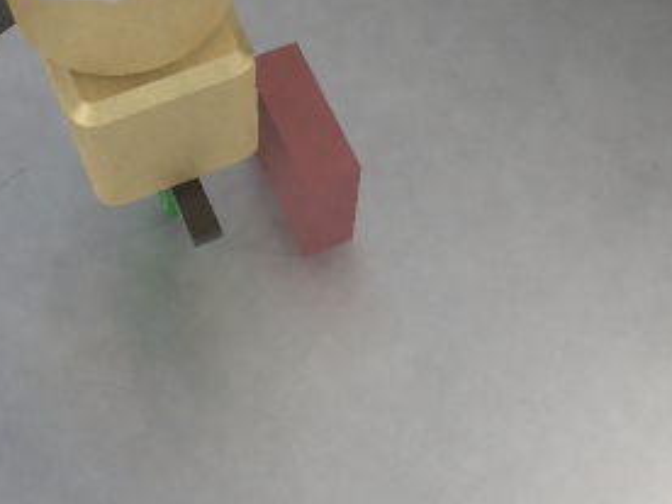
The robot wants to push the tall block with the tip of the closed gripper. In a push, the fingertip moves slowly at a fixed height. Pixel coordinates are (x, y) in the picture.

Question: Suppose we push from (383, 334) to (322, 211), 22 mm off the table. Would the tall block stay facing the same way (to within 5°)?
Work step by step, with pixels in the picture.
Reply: In the picture, it goes mostly up.
The center of mass is at (300, 153). Projected to the push's height, it's at (300, 165).
The push's line passes through the center of mass.
Pushing up, through the center of mass, slides it with almost no turn.
Answer: Yes.
